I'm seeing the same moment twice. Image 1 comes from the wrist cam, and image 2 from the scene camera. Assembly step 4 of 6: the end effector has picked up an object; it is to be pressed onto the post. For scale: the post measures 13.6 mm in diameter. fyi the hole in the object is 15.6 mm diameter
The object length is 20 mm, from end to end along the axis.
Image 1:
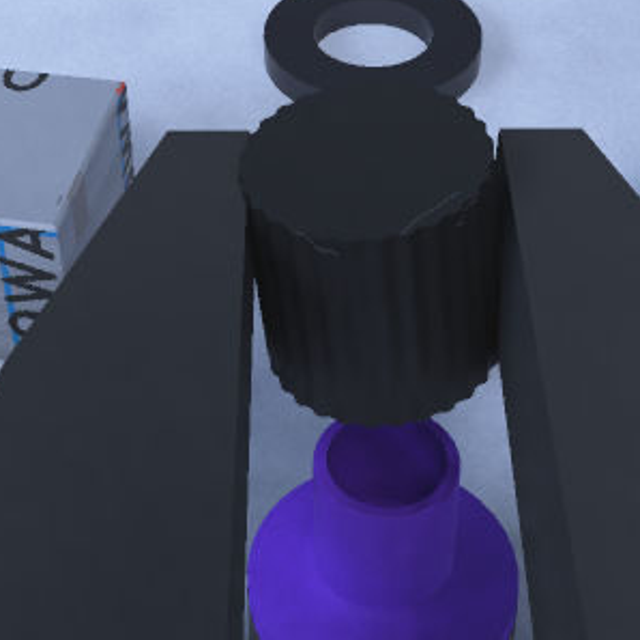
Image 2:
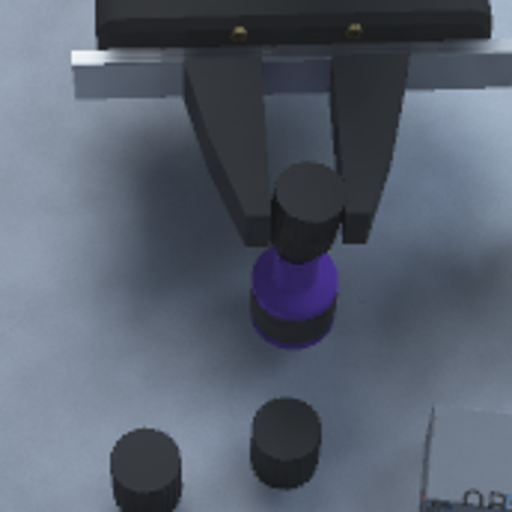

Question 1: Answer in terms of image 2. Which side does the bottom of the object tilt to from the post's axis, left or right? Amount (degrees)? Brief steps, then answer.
Bottom at [300, 230]
20 mm back along its center line: [310, 192]
If it were straight, that would be at [303, 191]
The difference has a component of 7.1 px right
At about 3.56 px/mm, that's 7.1 / 3.56 = 2.0 mm
Its top leans asin(2.0 / 20) = 6° that way, so its bottom points left
Answer: Left, 6 degrees
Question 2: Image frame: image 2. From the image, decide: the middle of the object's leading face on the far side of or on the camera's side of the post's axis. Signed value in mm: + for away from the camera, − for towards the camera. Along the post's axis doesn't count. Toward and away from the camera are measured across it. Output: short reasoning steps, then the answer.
Image 2: bottom at [300, 230], post at [297, 249]
Image 1: bottom at [384, 338], post at [386, 459]
Let g be the gap along the axis, d the offset away from image 2's camera, and s the offset to the right in image 2
s ≈ 0.7 mm
In image 2 it looks 5.5 mm out along the axis: 0.54 g + 0.84 d = 5.5
In image 1 it looks 10.3 mm out along the axis: 0.65 g - 0.76 d + 0.04 s = 10.3
Solving: g = 13.4 mm, d = -2.1 mm
Answer: -2.1
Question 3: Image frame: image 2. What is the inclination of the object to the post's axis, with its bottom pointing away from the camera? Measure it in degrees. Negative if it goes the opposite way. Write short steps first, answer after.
If it were straight, the object would be seen about 33° from end-on
It's seen about 33° from end-on
Its top leans 33 - 33 = 0°
Answer: 0
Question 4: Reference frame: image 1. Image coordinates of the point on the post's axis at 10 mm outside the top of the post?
[389, 383]
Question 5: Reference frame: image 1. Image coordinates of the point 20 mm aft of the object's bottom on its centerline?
[365, 160]
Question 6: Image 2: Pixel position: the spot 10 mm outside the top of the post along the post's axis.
[298, 230]
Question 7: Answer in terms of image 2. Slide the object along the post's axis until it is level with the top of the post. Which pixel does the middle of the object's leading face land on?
[299, 255]
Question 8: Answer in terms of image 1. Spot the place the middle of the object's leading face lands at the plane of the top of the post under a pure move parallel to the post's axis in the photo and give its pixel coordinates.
[381, 441]
